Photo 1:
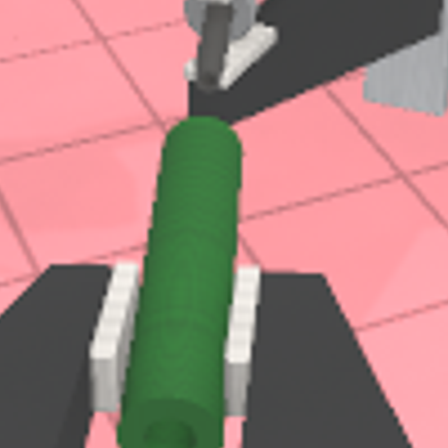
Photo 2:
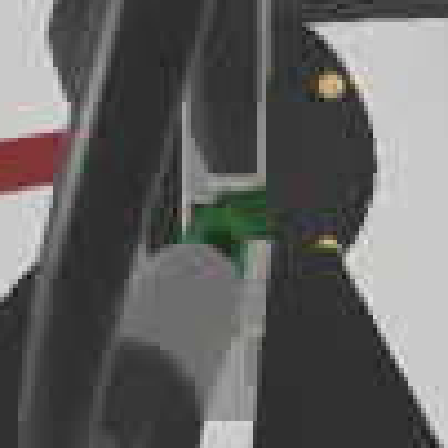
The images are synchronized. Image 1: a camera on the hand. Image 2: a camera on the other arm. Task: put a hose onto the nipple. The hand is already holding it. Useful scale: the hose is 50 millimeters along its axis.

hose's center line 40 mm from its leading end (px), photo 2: (241, 216)

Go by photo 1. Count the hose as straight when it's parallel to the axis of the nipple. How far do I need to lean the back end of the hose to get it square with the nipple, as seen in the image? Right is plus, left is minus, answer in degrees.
-2°

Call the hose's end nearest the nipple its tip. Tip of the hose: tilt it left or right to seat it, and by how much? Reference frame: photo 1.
Right by 2°
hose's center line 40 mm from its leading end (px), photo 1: (178, 368)
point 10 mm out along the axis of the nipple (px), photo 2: (217, 247)
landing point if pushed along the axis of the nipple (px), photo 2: (205, 270)

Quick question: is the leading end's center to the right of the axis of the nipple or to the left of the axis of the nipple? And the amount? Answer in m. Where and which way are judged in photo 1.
right, 0.0010 m
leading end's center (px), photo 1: (202, 150)
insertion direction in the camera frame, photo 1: [0.02, -0.58, 0.81]
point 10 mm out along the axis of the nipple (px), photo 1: (200, 117)
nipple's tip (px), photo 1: (207, 80)
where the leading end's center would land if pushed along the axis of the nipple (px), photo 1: (215, 77)
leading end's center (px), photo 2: (219, 245)

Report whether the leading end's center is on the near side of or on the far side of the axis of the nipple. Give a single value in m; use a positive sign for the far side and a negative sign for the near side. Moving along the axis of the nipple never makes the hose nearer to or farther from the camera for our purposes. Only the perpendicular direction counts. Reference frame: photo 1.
-0.0006
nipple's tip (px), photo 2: (209, 260)

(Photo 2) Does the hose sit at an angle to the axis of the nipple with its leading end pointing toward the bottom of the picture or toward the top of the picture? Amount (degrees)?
up, 2°

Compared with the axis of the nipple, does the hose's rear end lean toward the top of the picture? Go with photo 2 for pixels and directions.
no
